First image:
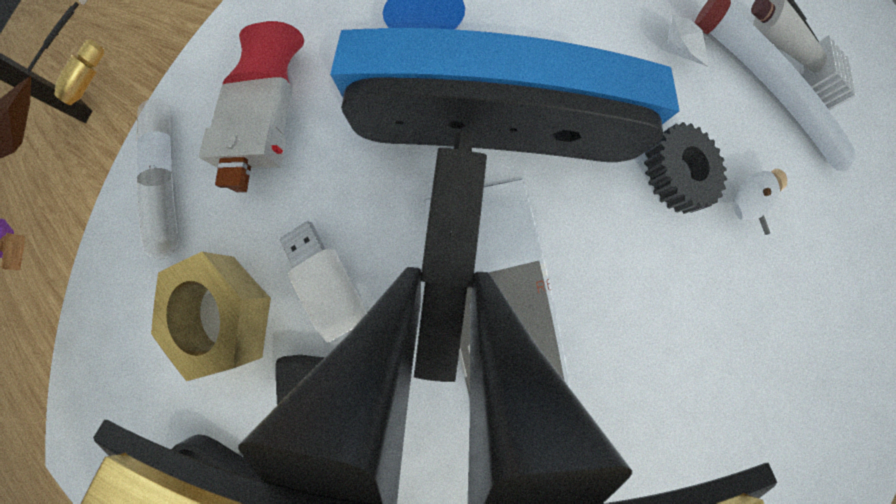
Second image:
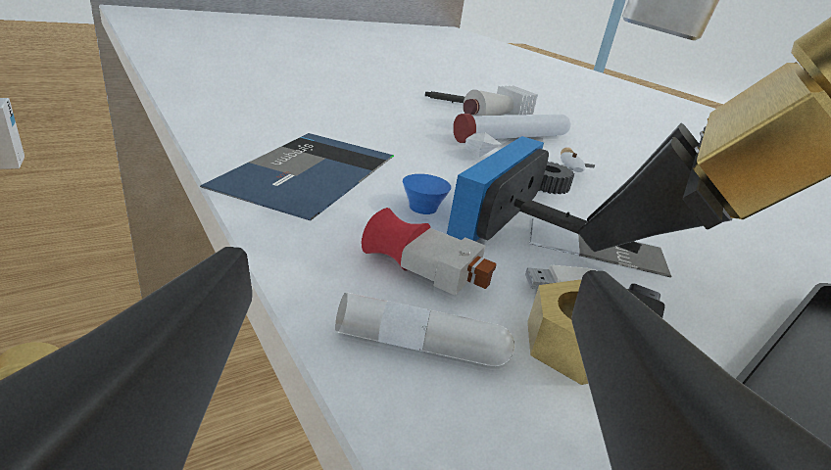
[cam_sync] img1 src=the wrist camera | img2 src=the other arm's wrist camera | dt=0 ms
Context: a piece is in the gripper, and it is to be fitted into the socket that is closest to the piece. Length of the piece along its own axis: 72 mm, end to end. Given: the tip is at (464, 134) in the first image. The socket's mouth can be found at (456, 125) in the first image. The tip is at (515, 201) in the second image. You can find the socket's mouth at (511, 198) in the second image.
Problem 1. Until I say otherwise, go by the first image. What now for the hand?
Tilt the piece's back end 3 degrees to the right, pivoting on its tip. Turn it 4 degrees anticlockwise, as seen from its back end. Shift the piece 2.6 mm to the left and 2.1 mm nearer to the camera. Then guide it straight in.
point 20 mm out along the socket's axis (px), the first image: (452, 189)
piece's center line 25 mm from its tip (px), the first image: (454, 214)
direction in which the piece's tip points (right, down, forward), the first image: [0.12, -0.99, 0.09]
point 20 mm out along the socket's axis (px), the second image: (544, 210)
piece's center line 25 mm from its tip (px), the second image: (555, 217)
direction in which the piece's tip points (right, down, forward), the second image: [-0.82, -0.38, 0.44]
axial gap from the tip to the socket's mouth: 1.9 mm
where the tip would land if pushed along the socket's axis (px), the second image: (512, 200)
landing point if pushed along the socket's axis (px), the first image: (464, 128)
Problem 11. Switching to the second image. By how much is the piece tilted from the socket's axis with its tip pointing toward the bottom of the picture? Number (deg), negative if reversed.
-2
